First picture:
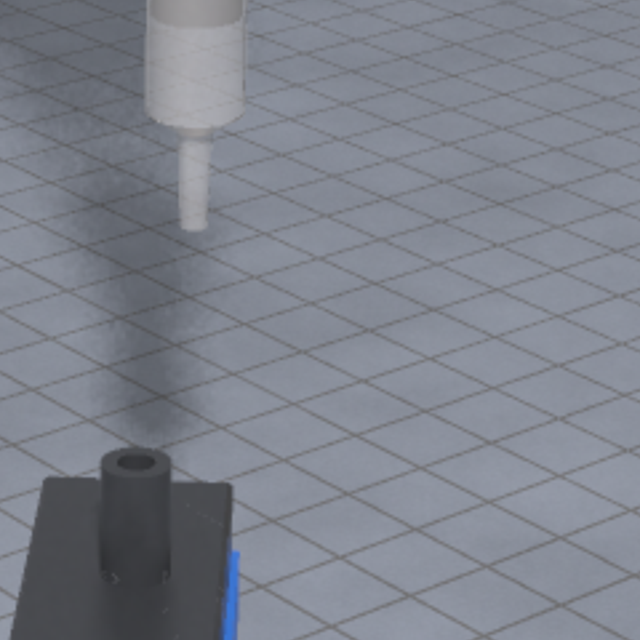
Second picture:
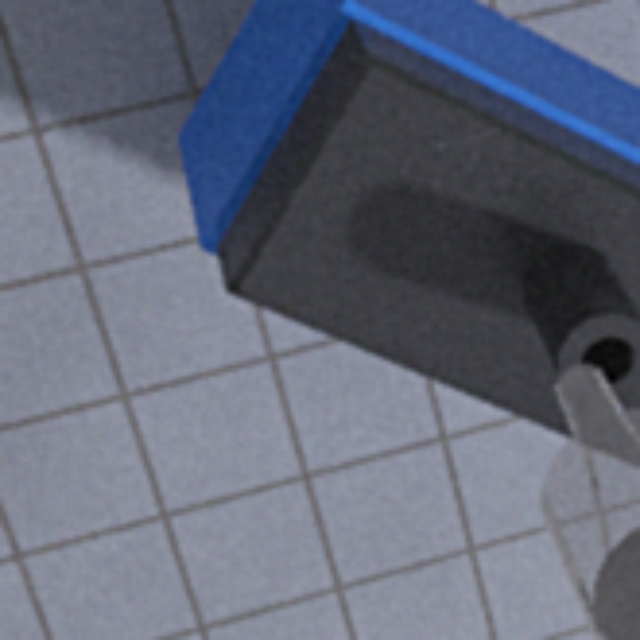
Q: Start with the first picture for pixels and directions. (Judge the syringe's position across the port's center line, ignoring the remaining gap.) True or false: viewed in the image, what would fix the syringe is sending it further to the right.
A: False
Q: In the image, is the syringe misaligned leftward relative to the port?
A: No
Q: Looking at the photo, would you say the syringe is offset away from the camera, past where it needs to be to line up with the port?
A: Yes
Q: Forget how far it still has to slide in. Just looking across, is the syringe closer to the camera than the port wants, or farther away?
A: farther away
